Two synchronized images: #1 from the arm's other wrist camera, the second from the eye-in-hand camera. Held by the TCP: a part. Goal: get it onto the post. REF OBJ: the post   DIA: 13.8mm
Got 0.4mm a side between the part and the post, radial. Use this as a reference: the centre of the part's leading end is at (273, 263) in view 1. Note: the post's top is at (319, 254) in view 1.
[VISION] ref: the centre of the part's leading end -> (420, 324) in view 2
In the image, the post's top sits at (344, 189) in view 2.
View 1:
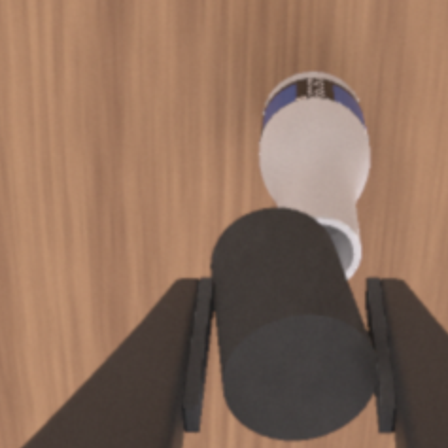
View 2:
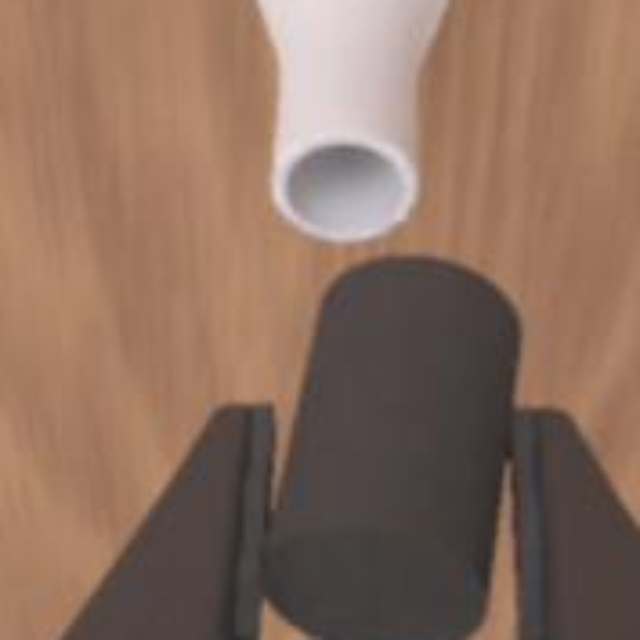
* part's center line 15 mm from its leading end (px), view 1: (285, 316)
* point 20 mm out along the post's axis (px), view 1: (322, 323)
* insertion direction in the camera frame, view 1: [0.03, -0.34, 0.94]
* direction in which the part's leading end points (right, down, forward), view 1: [-0.10, -0.30, 0.95]
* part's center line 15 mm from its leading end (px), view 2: (398, 452)
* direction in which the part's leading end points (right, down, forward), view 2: [0.15, -0.78, 0.61]
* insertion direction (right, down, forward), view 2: [0.02, -0.77, 0.64]
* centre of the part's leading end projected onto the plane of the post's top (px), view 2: (419, 233)
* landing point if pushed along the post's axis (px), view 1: (275, 224)
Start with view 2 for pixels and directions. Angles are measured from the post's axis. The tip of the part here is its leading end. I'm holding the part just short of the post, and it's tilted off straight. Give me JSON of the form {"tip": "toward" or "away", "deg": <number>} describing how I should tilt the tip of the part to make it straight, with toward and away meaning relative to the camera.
{"tip": "away", "deg": 2.2}
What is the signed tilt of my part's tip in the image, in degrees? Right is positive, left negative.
7.6°
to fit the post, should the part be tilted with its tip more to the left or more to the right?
left
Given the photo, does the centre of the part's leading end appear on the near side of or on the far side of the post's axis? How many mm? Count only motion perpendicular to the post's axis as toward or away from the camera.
5.5 mm to the far side
